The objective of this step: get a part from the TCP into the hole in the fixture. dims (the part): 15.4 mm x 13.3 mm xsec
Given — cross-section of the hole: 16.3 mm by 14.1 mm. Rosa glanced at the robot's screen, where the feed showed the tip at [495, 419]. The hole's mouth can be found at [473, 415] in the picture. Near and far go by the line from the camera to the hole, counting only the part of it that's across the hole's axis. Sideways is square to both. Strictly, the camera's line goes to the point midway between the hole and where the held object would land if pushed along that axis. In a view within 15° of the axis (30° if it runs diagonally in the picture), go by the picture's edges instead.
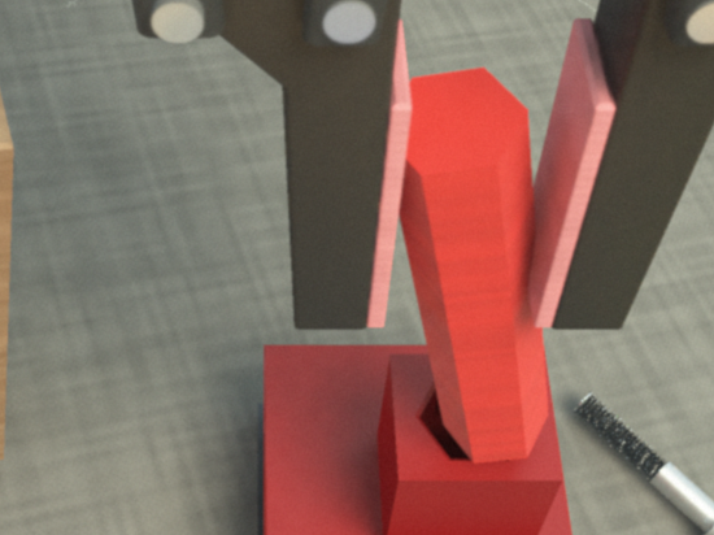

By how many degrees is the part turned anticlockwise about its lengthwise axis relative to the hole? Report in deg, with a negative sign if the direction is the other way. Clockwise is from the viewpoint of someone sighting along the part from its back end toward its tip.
0
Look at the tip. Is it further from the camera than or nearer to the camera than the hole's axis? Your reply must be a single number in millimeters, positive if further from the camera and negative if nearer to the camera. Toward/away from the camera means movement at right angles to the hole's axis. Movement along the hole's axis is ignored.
-1
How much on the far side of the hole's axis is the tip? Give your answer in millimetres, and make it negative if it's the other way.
-1
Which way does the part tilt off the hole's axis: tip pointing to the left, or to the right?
right
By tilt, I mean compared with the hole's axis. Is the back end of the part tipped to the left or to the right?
left
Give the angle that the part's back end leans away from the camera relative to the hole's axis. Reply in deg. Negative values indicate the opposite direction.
-5
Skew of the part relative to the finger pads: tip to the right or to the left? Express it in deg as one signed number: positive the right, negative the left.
12
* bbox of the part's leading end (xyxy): [446, 378, 545, 462]
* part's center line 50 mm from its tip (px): [468, 229]
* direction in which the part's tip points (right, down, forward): [0.21, 0.54, 0.81]
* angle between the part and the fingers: 13 degrees
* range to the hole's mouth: 19.9 cm
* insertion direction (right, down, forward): [0.00, 0.57, 0.82]
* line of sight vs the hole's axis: 30 degrees
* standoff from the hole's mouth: 3 mm
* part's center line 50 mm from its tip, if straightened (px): [560, 217]
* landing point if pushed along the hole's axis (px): [492, 429]
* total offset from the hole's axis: 4 mm
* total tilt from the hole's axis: 12 degrees
